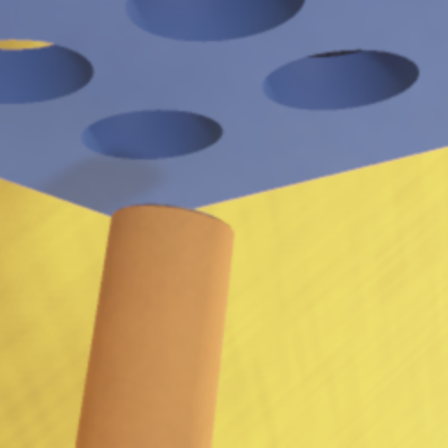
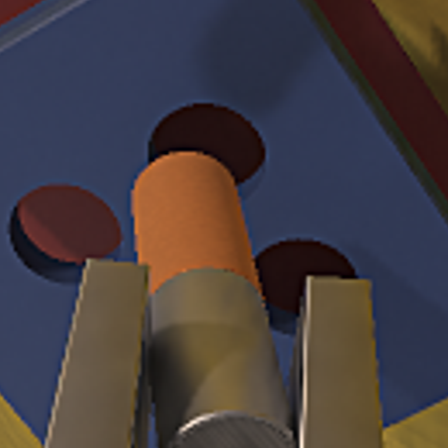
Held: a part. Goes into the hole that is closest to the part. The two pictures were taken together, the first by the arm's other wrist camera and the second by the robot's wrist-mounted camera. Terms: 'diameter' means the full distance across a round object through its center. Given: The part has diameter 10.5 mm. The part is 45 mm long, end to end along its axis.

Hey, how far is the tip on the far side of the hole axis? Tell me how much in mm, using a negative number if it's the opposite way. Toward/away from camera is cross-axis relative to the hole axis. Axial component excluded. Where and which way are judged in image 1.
-1

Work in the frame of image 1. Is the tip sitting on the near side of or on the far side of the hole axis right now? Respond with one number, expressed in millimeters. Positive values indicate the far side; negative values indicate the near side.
-1

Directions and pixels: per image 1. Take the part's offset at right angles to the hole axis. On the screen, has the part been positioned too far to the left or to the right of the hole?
It has been positioned too far to the right.

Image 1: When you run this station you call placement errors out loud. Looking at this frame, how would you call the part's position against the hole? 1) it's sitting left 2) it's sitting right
2

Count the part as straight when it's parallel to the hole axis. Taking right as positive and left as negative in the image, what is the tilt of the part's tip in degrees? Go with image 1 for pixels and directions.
11°
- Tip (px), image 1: (173, 222)
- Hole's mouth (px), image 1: (151, 135)
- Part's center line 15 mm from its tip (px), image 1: (148, 407)
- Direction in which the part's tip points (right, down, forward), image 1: [0.15, -0.87, 0.46]
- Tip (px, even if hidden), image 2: (184, 196)
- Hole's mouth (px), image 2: (206, 158)
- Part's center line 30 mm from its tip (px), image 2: (213, 364)
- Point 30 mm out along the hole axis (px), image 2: (173, 307)
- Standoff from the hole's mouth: 8 mm
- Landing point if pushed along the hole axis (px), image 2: (192, 162)
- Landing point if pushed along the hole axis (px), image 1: (168, 132)
